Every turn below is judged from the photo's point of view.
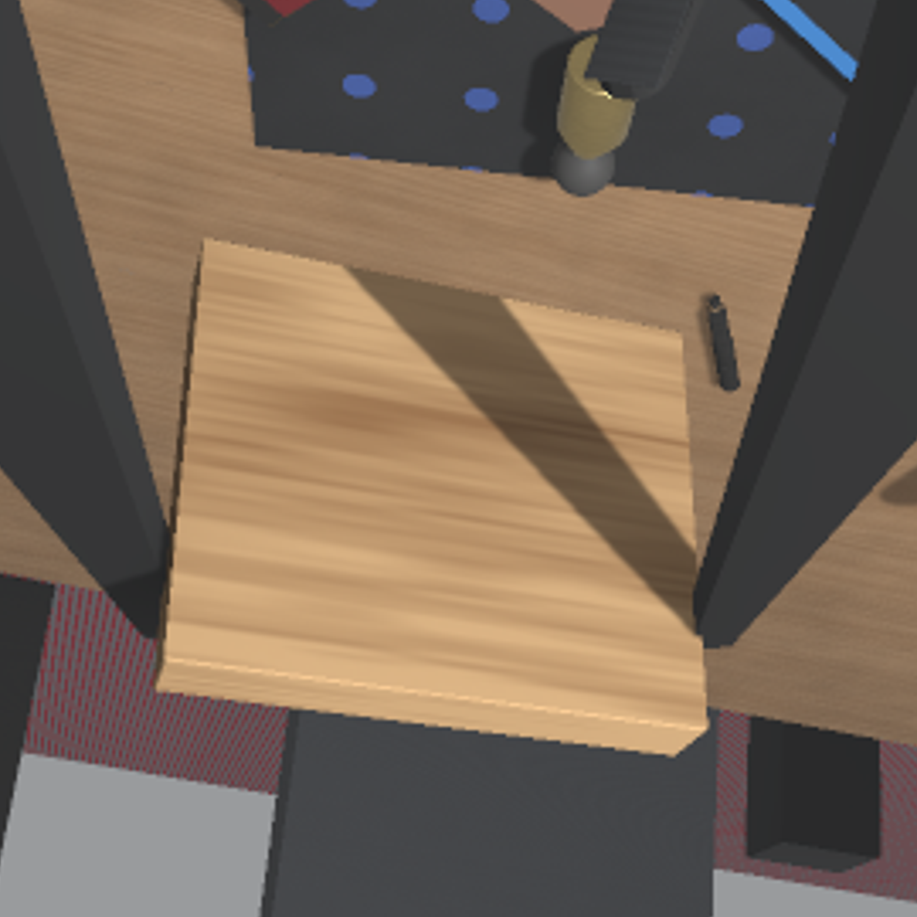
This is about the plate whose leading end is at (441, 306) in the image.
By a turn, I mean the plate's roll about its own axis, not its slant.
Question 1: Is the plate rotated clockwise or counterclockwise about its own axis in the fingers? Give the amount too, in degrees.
Clockwise, 17 deg
